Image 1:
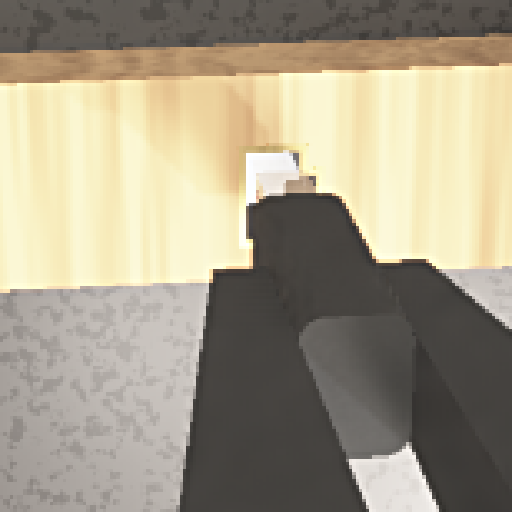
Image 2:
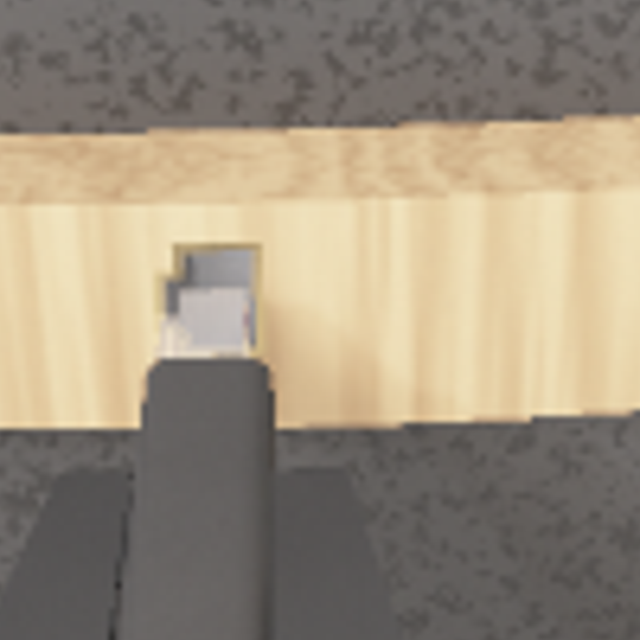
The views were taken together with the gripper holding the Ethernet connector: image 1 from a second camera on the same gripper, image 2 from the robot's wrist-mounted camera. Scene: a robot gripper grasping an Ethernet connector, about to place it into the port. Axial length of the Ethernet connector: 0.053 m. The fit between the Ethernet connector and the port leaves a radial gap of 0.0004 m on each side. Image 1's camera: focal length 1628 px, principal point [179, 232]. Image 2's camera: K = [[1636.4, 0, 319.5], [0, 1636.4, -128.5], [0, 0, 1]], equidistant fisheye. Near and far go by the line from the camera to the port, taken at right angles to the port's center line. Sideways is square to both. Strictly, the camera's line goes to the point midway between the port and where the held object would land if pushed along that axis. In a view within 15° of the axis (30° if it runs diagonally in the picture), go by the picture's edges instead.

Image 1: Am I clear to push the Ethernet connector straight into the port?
Yes. It's lined up and straight, so guide it straight in.
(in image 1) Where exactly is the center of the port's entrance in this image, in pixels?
[273, 196]
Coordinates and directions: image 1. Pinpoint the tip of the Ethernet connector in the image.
[280, 212]
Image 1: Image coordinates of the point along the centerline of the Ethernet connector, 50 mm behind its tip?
[350, 375]
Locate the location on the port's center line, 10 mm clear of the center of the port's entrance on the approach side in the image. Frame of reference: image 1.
[284, 221]
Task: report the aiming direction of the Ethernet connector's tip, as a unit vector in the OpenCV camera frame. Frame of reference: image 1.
[-0.08, -0.34, 0.94]
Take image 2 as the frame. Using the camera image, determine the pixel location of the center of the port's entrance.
[219, 301]
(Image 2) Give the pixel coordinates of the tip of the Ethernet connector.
[217, 336]
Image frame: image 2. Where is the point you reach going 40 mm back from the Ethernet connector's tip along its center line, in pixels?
[202, 601]
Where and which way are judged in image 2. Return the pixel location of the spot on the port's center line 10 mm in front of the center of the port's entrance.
[216, 353]
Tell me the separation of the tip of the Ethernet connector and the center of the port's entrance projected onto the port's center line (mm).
6.8 mm
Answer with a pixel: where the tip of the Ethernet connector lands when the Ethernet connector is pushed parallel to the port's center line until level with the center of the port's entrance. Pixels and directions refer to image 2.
[219, 301]
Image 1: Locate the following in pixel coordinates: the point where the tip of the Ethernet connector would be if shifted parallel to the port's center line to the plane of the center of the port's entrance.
[273, 196]
